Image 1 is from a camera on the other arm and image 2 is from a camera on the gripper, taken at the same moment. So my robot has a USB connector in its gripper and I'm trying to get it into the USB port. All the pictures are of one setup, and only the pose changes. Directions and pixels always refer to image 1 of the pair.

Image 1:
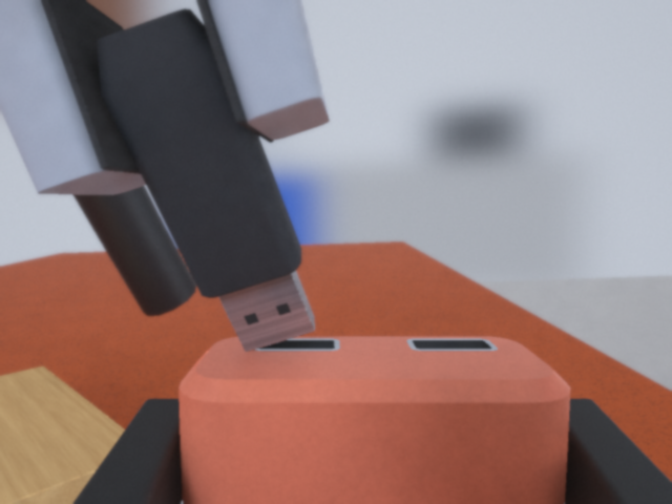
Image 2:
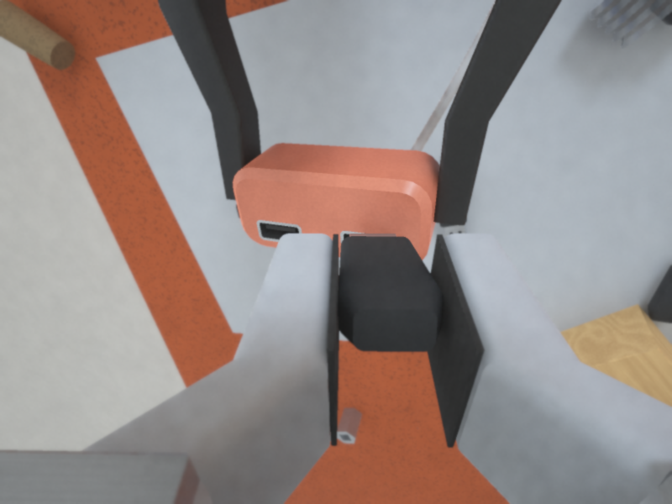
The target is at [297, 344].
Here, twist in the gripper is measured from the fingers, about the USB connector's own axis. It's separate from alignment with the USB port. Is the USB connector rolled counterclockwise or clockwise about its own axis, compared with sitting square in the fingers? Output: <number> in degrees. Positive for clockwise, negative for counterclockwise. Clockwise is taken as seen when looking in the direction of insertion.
0.0
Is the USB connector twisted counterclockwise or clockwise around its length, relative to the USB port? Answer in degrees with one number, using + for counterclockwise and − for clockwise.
0.0

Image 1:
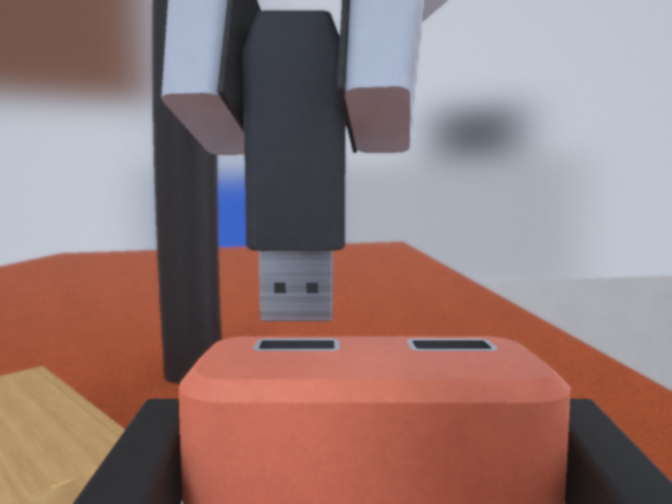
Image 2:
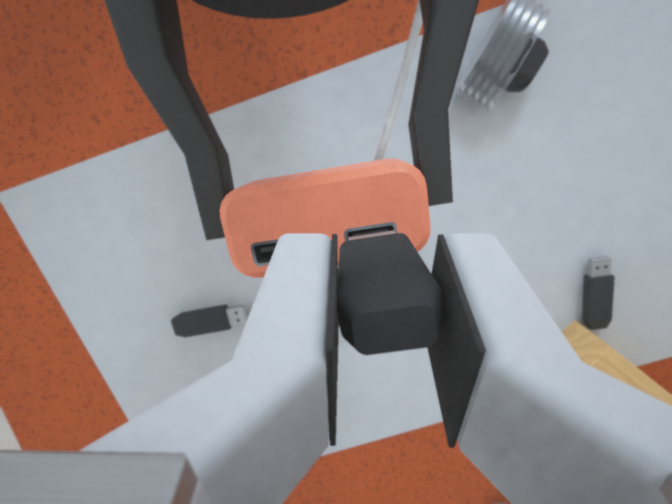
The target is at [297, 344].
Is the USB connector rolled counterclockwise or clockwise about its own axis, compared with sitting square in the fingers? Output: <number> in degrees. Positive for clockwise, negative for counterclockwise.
-8.9
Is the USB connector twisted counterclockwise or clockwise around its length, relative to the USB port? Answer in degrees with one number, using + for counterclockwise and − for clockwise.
0.0

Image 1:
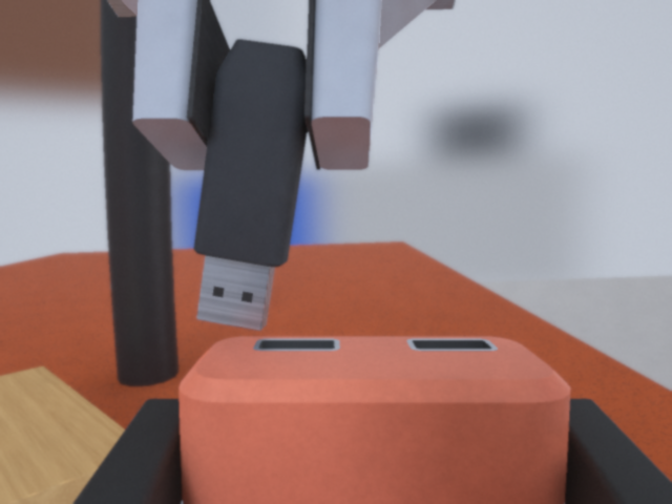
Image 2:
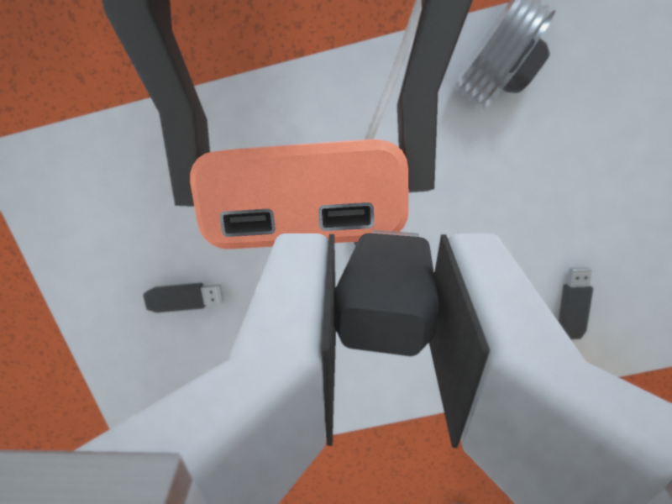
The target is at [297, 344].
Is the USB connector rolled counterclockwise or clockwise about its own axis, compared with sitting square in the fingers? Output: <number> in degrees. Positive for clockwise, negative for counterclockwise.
2.2
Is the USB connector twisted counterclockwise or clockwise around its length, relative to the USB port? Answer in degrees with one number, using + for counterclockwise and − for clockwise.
-5.8
